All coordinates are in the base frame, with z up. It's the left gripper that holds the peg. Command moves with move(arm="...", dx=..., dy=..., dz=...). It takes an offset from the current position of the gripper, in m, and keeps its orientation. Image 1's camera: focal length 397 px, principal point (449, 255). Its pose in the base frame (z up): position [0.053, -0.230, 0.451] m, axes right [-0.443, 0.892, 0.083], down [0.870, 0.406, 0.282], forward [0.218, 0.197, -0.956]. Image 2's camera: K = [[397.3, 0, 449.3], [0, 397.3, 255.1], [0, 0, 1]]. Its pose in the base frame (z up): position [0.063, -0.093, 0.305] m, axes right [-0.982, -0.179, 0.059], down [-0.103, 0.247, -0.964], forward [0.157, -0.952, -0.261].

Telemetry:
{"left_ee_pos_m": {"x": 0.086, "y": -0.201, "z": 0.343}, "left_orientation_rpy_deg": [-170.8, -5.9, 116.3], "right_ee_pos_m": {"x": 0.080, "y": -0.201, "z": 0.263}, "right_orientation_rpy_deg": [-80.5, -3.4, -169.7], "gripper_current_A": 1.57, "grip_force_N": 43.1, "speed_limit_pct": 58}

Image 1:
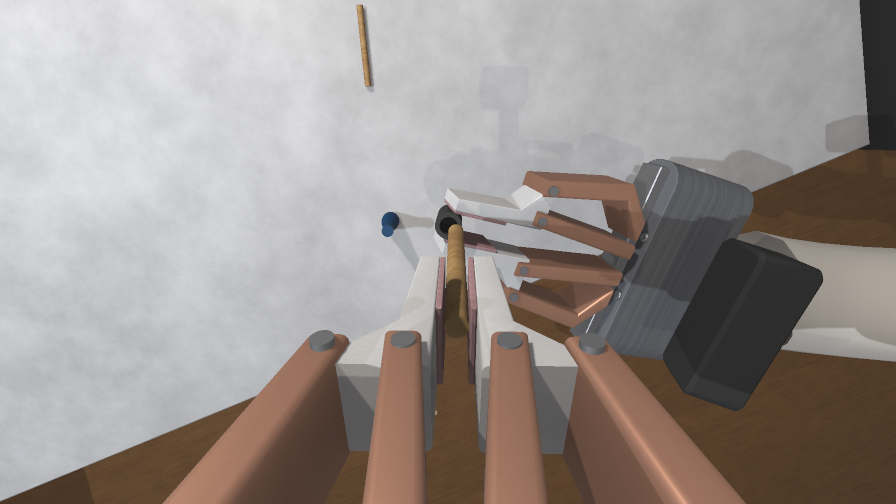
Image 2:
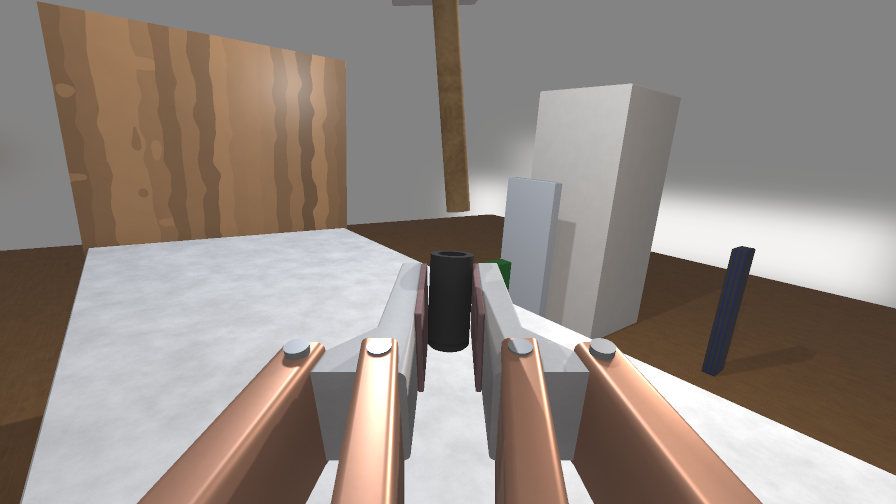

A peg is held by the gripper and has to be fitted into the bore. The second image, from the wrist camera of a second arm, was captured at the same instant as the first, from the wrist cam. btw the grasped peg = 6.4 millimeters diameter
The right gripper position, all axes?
{"x": 0.080, "y": -0.201, "z": 0.263}
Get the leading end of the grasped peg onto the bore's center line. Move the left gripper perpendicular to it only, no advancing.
move(arm="left", dx=0.002, dy=-0.003, dz=0.000)
